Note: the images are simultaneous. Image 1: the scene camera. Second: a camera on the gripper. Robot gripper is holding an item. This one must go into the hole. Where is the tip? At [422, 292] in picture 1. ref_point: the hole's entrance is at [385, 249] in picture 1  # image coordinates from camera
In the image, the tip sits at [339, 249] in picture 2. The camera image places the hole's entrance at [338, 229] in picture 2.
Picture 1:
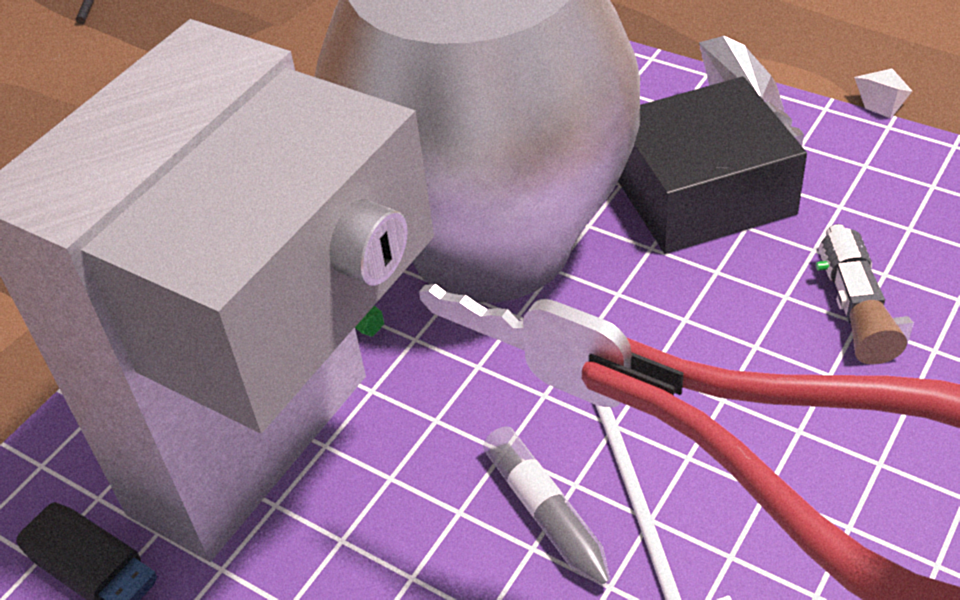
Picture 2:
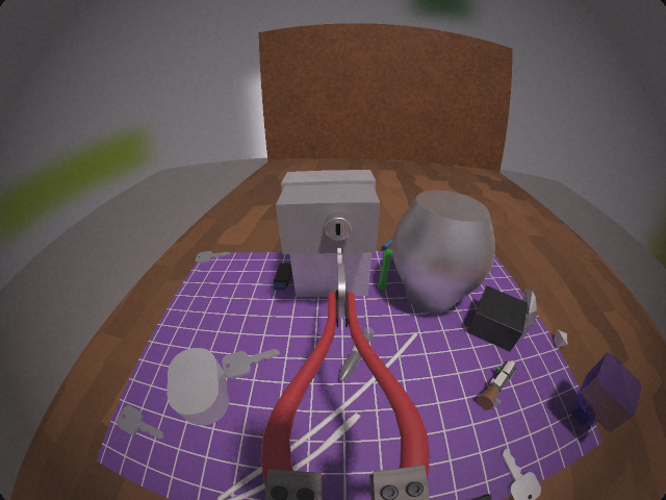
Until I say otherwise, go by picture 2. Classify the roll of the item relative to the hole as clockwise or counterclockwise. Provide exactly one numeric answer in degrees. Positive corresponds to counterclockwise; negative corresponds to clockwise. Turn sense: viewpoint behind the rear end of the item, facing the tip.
-1
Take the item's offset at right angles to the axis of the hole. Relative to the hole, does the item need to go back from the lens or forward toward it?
Forward toward the lens, 11.0 mm.
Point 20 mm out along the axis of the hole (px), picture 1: [458, 277]
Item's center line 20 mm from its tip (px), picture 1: [495, 321]
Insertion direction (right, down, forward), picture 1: [-0.85, -0.33, 0.41]
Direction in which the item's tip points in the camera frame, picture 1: [-0.85, -0.34, 0.40]
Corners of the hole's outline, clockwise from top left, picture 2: [335, 223], [340, 223], [340, 235], [335, 235]
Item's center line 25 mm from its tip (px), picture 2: [340, 272]
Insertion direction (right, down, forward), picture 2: [0.00, -0.55, 0.83]
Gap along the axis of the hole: 8.4 mm
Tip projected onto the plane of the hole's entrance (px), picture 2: [338, 243]
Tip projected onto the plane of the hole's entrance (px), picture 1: [393, 280]
